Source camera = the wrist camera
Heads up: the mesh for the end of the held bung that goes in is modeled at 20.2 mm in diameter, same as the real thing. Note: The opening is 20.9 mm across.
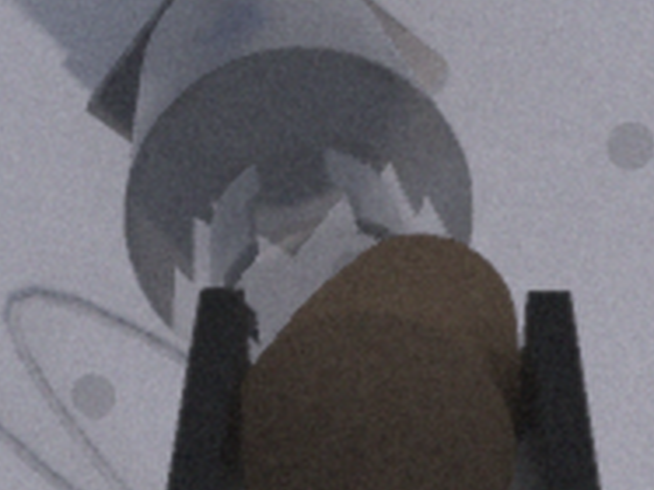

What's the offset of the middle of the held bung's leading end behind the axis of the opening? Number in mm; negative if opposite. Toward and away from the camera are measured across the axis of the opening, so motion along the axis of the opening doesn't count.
-6.1
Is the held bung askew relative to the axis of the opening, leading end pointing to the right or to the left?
right
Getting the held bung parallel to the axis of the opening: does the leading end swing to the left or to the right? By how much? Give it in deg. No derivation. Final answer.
left, 16°
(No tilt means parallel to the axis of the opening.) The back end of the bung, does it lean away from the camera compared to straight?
No
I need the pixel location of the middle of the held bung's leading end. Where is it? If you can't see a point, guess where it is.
(423, 322)
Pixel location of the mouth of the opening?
(327, 322)
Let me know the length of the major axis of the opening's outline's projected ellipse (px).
199 px
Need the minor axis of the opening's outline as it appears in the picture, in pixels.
183 px
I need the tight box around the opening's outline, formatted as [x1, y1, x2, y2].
[227, 228, 425, 413]
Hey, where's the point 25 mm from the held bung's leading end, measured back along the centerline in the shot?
(374, 442)
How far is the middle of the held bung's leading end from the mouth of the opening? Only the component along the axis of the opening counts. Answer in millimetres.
22.3 mm
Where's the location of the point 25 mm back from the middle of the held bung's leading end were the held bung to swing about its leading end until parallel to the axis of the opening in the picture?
(473, 445)
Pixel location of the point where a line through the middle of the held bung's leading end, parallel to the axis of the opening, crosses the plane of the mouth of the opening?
(391, 244)
